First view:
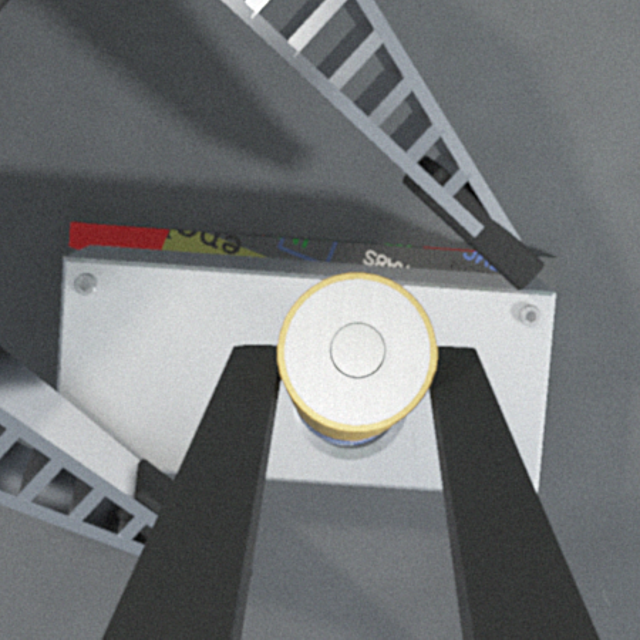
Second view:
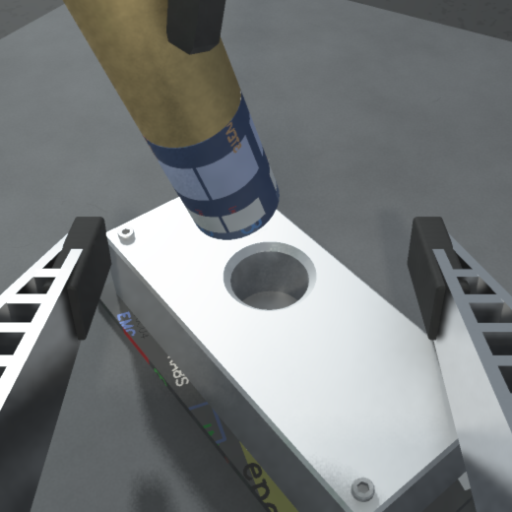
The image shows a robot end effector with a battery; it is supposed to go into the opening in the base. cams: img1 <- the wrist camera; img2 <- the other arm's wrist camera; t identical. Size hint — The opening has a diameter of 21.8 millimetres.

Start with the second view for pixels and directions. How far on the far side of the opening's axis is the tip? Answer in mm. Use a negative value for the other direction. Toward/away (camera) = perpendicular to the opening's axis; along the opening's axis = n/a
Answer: -8.0

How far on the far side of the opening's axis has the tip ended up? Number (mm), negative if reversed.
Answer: -8.0

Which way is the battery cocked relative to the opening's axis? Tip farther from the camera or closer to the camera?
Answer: Farther

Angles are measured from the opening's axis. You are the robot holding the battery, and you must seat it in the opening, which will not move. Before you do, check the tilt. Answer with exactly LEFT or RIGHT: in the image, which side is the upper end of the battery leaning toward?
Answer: LEFT
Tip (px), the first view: (346,390)
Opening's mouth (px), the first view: (350,403)
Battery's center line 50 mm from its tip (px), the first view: (353,365)
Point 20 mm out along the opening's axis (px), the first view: (351,427)
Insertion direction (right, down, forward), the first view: [-0.03, -0.09, 1.00]
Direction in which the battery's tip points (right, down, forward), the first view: [-0.04, 0.22, 0.98]
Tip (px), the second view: (235,203)
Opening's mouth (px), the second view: (269,274)
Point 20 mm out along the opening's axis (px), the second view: (269,221)
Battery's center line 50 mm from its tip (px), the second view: (152,31)
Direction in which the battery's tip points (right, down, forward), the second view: [0.24, 0.54, 0.81]
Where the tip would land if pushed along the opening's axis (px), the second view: (241,297)
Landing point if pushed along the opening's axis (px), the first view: (346,354)
